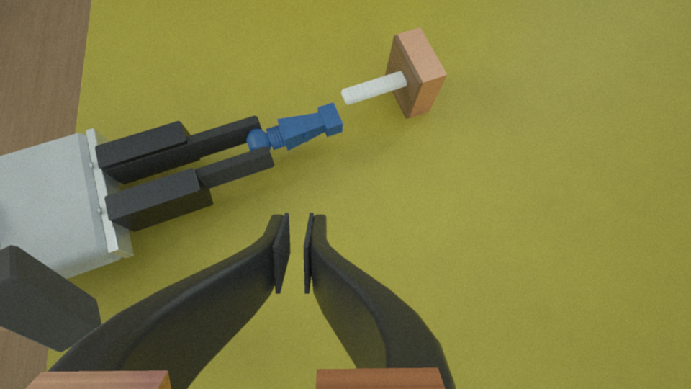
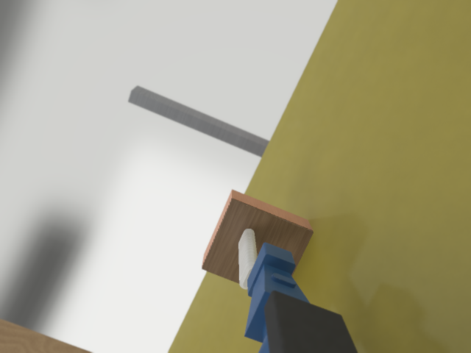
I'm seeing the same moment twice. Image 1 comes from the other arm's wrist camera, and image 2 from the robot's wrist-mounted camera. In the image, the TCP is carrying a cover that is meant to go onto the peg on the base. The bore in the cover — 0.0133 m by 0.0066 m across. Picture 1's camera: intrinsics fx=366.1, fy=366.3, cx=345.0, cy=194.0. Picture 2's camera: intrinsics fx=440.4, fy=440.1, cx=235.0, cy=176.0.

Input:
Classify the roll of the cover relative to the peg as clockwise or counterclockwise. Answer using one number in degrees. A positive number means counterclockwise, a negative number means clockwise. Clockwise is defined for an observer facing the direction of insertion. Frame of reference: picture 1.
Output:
1
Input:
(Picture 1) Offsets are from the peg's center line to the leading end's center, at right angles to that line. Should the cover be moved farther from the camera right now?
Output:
Yes
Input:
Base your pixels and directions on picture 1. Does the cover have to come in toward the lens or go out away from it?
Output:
out
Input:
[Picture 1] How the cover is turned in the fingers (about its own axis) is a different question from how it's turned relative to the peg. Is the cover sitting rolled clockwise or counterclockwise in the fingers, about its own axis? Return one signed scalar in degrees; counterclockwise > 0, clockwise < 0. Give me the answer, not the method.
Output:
0
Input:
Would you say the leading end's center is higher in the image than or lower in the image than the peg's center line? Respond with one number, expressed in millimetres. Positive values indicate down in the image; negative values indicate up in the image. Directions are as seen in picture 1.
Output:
12.4
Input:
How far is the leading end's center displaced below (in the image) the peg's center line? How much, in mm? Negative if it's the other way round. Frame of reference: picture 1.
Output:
12.4
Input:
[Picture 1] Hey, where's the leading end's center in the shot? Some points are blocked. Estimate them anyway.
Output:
x=338, y=117
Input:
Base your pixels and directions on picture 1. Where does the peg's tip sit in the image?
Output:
x=343, y=97
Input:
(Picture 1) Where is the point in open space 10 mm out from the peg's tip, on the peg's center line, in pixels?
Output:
x=331, y=101
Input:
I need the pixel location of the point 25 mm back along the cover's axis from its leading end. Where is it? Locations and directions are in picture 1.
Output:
x=306, y=127
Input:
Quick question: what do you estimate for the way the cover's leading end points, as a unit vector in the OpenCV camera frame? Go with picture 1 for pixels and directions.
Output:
[0.93, -0.33, 0.15]
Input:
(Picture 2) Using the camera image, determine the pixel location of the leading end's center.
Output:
x=269, y=266
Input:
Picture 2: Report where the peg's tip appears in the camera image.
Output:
x=249, y=278
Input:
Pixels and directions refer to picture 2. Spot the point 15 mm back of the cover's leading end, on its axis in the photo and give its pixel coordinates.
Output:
x=272, y=283
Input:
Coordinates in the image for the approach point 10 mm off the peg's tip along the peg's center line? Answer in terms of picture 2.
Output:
x=250, y=288
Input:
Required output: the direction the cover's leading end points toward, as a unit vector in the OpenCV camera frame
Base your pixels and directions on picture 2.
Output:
[0.00, -0.23, 0.97]
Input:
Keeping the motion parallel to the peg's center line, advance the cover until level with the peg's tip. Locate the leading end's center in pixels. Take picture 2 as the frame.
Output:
x=267, y=258
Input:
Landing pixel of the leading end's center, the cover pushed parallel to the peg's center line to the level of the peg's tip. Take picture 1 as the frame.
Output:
x=349, y=113
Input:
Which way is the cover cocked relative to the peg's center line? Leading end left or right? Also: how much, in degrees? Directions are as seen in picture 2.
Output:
0 degrees
